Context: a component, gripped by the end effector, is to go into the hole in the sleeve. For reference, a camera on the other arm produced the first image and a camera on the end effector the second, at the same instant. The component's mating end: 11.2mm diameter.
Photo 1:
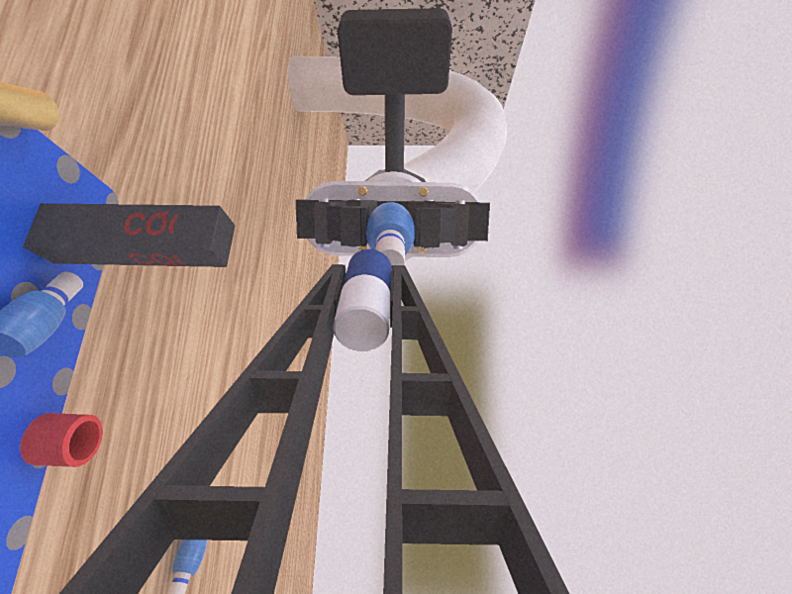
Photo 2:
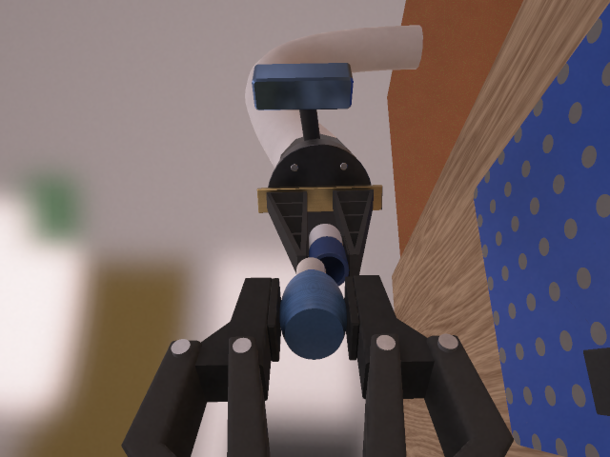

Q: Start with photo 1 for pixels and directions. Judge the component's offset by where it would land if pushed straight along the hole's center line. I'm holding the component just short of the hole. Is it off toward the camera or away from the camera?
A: It's off toward the camera.

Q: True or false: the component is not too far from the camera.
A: True

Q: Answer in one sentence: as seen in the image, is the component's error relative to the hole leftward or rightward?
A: Its error is rightward.

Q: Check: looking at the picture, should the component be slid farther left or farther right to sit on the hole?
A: Farther left

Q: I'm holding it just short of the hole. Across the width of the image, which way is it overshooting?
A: To the right.
